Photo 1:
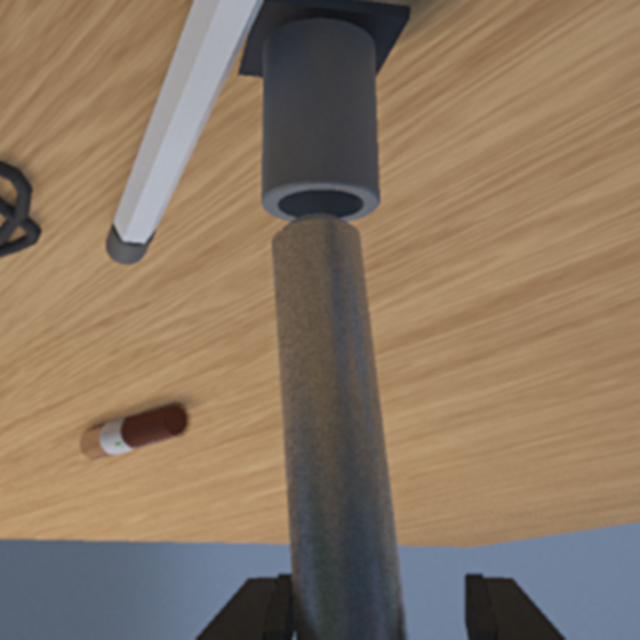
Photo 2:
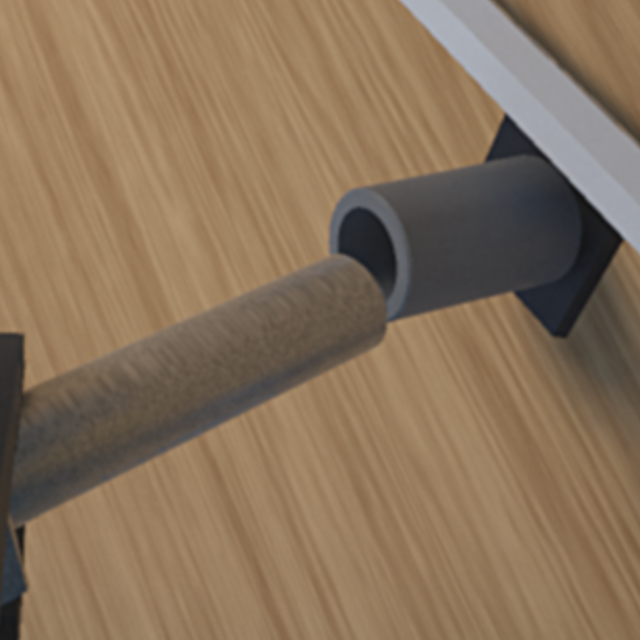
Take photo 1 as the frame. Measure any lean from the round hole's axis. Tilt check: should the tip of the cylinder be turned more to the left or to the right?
right

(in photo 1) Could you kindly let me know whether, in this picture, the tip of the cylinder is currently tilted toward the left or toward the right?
The tip is tilted toward the left.

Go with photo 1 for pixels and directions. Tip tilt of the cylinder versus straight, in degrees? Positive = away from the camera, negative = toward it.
+10°

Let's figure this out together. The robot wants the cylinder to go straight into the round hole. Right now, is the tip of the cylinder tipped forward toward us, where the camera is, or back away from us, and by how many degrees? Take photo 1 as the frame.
Back away from us, 10 degrees.

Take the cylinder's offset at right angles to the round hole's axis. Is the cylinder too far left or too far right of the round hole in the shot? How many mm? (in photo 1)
Left, 1.0 mm

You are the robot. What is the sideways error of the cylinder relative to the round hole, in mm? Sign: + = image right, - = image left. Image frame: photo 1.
-1.0 mm

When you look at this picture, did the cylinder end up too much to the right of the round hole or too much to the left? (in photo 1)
left

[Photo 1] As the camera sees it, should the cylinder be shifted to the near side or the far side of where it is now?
the far side

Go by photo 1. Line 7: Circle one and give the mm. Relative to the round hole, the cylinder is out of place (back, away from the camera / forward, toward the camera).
Forward, toward the camera, 9.7 mm

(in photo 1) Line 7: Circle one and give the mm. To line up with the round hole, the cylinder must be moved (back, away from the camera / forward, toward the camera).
Back, away from the camera, 9.7 mm
